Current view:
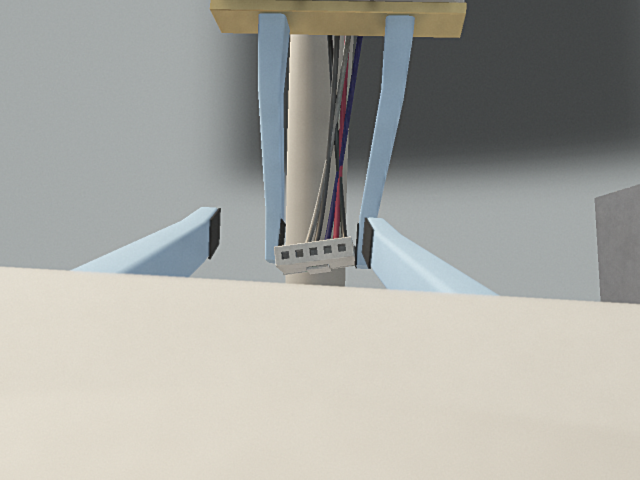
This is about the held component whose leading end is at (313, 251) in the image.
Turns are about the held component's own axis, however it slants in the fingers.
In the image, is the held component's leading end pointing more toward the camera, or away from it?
Toward
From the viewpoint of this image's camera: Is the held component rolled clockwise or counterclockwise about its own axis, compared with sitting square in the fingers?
Counterclockwise
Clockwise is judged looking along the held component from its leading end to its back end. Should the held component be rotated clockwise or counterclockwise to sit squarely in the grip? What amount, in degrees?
Clockwise, 11°
